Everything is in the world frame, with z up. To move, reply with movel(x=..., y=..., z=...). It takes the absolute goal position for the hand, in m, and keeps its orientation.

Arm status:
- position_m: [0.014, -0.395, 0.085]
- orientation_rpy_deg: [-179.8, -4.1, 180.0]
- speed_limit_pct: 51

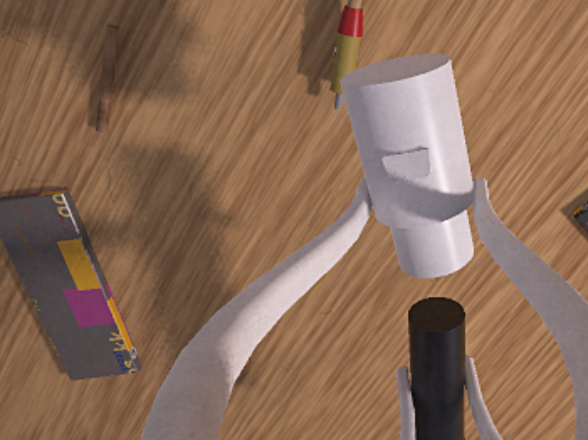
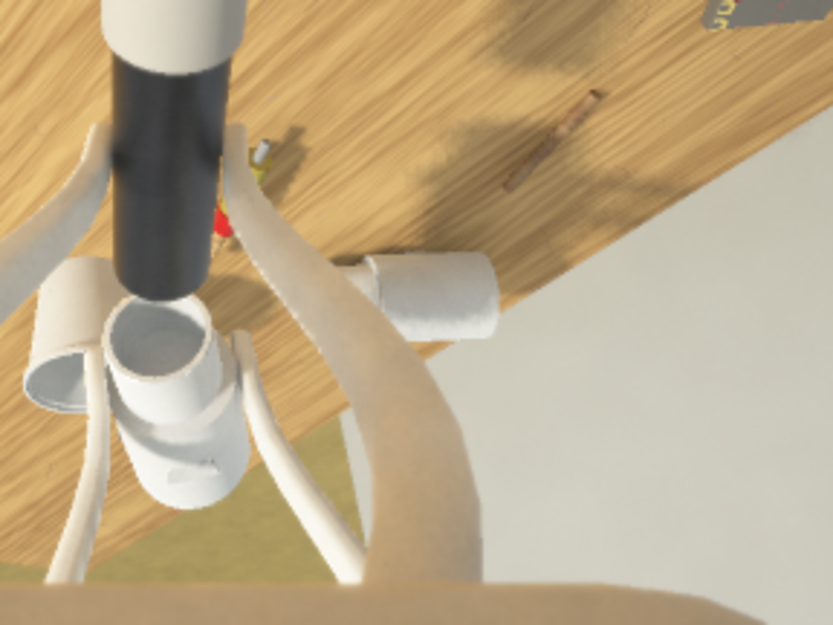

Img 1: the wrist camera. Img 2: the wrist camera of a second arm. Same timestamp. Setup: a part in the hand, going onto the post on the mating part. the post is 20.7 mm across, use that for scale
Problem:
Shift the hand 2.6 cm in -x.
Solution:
movel(x=-0.012, y=-0.395, z=0.085)
